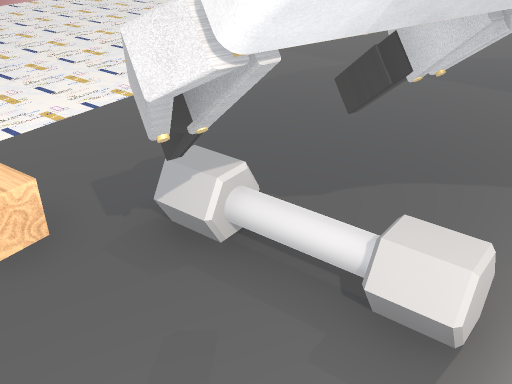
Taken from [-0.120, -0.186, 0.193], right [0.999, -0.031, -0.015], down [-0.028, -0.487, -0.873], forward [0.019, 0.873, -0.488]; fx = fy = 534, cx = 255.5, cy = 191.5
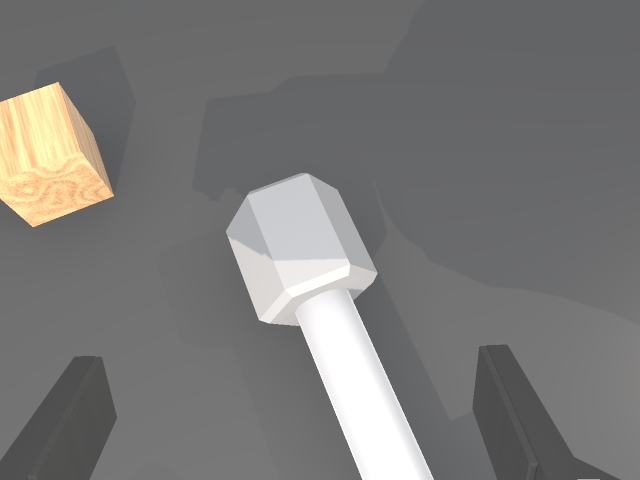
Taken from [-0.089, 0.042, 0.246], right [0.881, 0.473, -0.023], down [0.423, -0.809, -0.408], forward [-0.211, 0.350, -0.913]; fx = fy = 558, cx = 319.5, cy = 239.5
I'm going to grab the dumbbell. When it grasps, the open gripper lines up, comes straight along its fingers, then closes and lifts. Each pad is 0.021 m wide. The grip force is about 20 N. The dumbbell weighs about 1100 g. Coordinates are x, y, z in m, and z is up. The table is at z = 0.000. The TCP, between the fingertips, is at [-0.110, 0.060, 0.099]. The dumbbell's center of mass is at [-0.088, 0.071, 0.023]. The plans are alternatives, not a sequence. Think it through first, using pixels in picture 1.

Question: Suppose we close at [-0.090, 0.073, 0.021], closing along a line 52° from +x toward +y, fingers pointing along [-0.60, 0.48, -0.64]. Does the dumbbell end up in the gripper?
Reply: Open fingertips: [250, 272] and [339, 197]
Their height above the table: 0.021 m
Way in: clear.
The fingers overlap it by 0.033 m from their tips.
Width at the pads: 0.023 m
Once gripped, the pads press on it head-on.
Weight: about 1100 g
Center of mass: [303, 230]
The pads can hold that.
Answer: Yes.

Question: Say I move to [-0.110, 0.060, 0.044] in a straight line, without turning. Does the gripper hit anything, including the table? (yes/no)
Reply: Path of the gripper's tip: [264, 114] to [265, 211]
Height above the table: 0.099 m to 0.044 m
Nothing is in the way.
Answer: no

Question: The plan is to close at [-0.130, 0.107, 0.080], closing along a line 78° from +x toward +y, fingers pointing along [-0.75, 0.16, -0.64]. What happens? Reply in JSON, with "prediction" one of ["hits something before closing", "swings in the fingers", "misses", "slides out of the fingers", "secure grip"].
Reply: Open fingertips: [206, 150] and [243, 90]
Their height above the table: 0.080 m
Way in: clear.
Between the pads: nothing. They close 0.040 m short of it.
Answer: {"prediction": "misses"}

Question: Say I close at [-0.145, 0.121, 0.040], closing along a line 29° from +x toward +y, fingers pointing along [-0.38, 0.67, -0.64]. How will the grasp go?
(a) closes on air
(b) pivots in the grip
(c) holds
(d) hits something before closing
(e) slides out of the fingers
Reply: Open fingertips: [135, 187] and [269, 151]
Their height above the table: 0.040 m
Way in: clear.
The fingers overlap it by 0.023 m from their tips.
They meet a corner or a slope.
That's too steep for friction to hold.
Answer: e

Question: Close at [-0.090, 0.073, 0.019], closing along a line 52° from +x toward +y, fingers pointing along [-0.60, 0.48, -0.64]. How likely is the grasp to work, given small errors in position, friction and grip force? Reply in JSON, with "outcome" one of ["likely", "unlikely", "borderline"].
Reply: Open fingertips: [250, 276] and [339, 201]
Their height above the table: 0.019 m
Way in: clear.
The fingers overlap it by 0.037 m from their tips.
Width at the pads: 0.023 m
Once gripped, the pads press on it head-on.
Weight: about 1100 g
Center of mass: [303, 230]
The pads can hold that.
Answer: {"outcome": "likely"}

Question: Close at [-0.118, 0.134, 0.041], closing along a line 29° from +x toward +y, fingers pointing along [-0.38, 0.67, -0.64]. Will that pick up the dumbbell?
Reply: Open fingertips: [183, 175] and [306, 141]
Their height above the table: 0.041 m
Way in: a finger hits the dumbbell at [190, 188].
Answer: No.
